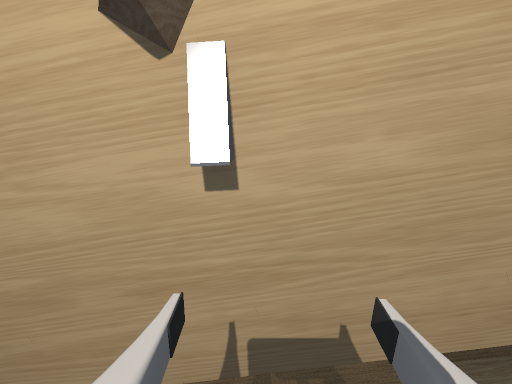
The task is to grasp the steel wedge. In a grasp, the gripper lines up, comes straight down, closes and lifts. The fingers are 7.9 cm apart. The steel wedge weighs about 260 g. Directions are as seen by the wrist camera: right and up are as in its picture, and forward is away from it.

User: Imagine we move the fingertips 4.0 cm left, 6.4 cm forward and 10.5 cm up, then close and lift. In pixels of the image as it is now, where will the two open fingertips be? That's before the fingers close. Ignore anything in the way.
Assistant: (148, 104) and (268, 107)

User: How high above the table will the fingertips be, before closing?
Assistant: 1.4 cm

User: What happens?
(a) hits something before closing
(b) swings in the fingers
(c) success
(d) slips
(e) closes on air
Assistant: c

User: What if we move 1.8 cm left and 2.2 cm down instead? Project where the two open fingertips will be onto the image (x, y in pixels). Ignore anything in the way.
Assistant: (141, 359) and (330, 364)

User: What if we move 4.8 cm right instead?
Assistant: (298, 306) and (487, 311)

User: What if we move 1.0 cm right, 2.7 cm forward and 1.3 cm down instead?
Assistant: (216, 309) and (369, 313)

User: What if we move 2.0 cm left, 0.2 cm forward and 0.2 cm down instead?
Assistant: (139, 308) and (323, 313)

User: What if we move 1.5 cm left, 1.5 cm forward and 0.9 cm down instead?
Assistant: (160, 312) and (326, 316)

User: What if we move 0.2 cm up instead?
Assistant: (184, 300) and (372, 305)

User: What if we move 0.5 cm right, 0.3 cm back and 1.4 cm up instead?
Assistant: (194, 274) and (387, 279)
